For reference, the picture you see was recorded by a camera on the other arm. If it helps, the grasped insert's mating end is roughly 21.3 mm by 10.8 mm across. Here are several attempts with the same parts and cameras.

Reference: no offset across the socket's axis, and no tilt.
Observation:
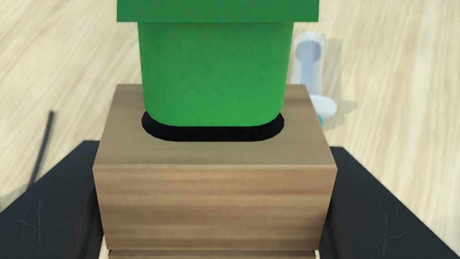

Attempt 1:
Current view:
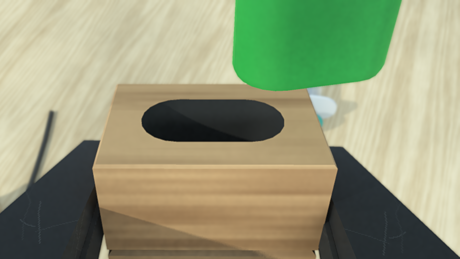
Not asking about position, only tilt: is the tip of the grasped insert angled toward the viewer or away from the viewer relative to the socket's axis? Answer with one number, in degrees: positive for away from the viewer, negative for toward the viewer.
0

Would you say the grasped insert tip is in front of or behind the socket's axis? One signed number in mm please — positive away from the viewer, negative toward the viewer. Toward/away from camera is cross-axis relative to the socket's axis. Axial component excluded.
-0.9

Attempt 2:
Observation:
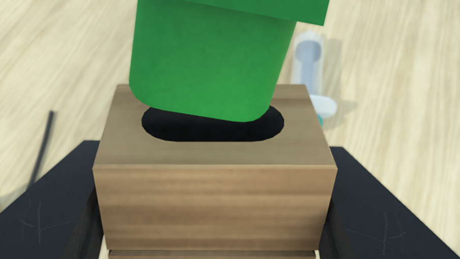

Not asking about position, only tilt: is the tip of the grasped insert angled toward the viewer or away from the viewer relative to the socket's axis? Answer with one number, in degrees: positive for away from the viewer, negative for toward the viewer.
-1

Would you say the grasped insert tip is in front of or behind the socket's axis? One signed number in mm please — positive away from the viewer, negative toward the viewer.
-0.6

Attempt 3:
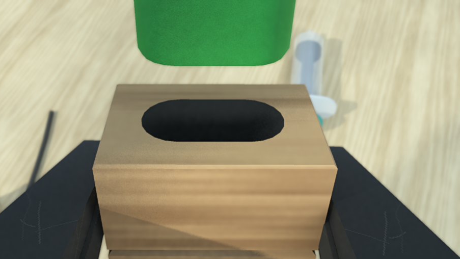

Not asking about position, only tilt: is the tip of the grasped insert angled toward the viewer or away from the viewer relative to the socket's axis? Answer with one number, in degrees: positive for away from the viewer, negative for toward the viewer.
0

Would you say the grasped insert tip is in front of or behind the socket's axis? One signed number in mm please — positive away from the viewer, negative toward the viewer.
-0.3

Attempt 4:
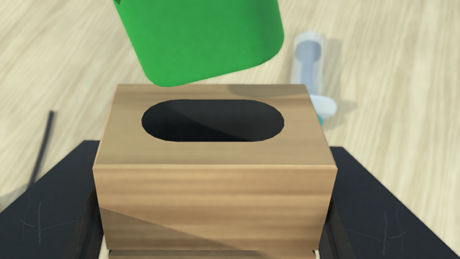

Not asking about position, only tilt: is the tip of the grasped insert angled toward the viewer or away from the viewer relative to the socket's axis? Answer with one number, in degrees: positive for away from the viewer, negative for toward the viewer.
+3

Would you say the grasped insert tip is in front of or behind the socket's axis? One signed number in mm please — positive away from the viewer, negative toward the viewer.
+2.1

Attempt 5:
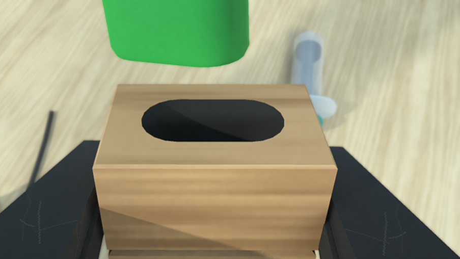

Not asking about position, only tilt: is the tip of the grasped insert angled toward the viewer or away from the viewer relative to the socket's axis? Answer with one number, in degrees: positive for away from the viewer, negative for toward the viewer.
-5

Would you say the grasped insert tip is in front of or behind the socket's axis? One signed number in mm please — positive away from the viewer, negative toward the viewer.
+2.3

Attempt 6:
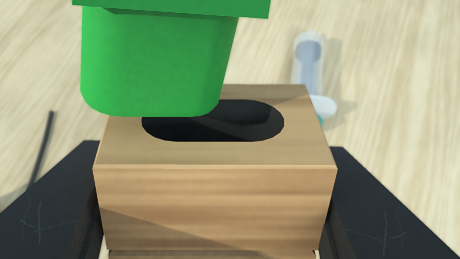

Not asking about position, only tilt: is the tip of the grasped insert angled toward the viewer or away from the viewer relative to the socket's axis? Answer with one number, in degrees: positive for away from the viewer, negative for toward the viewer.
0

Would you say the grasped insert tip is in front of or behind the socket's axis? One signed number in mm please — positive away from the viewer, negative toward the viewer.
+0.7
